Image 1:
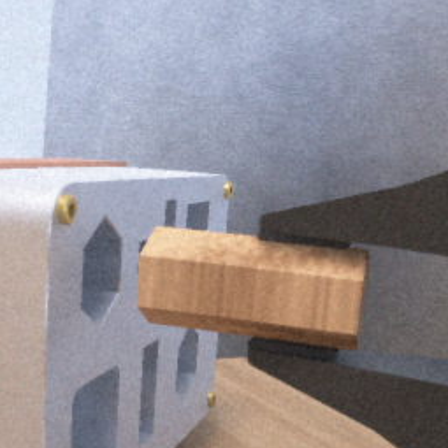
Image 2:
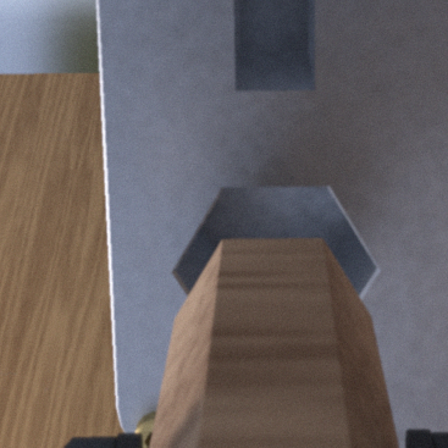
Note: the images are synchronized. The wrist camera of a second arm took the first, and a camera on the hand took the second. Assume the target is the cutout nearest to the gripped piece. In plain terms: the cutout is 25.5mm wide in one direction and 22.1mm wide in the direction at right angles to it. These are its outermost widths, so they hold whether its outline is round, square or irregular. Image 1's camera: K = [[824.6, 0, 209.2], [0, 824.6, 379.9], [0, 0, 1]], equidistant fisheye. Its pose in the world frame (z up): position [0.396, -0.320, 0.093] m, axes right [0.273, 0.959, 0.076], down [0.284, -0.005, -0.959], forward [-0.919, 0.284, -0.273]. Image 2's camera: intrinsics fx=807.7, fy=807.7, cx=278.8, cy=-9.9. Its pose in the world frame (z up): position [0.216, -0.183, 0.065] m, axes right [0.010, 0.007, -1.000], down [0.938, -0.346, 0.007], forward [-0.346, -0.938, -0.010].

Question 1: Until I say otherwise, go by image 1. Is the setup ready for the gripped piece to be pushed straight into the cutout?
Yes. It's lined up and straight, so push it straight in.
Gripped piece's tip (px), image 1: (152, 275)
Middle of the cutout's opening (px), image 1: (102, 272)
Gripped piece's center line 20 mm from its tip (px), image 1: (239, 285)
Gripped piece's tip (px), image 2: (273, 317)
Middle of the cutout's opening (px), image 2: (276, 271)
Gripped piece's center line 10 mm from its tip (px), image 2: (273, 376)
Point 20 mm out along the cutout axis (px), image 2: (277, 375)
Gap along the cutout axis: 11.5 mm
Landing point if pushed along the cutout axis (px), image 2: (272, 263)
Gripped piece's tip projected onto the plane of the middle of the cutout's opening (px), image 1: (104, 269)
